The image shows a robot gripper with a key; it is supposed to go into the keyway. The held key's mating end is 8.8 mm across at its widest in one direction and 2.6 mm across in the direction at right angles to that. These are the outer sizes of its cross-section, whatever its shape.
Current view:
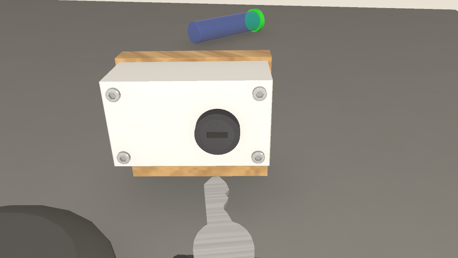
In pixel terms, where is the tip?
[215, 178]

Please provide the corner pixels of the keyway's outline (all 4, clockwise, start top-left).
[206, 132], [227, 132], [227, 137], [206, 138]

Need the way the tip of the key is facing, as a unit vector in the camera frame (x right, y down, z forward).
[-0.12, -0.72, 0.69]

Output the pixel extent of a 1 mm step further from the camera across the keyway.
2.1

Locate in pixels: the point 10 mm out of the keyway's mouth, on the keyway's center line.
[215, 146]

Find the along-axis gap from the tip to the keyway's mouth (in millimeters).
29.2

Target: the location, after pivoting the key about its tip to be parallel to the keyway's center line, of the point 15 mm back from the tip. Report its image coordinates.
[213, 205]

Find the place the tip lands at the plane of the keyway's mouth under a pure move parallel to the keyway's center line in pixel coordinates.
[219, 140]

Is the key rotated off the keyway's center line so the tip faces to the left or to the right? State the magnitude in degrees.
10 degrees left

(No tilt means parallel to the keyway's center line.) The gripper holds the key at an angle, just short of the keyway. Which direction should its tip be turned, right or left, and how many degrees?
Right, 10 degrees

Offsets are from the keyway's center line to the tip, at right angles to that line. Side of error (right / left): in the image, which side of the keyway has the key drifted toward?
Right

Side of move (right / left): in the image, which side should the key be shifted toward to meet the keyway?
Left

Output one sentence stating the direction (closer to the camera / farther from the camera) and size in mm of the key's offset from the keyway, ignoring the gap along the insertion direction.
The key is 2.6 mm farther from the camera.

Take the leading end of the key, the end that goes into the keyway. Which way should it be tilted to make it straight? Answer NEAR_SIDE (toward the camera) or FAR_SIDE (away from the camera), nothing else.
FAR_SIDE

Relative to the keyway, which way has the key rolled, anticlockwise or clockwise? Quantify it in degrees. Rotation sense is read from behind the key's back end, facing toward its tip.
3 degrees clockwise

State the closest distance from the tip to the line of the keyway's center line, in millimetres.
2.8
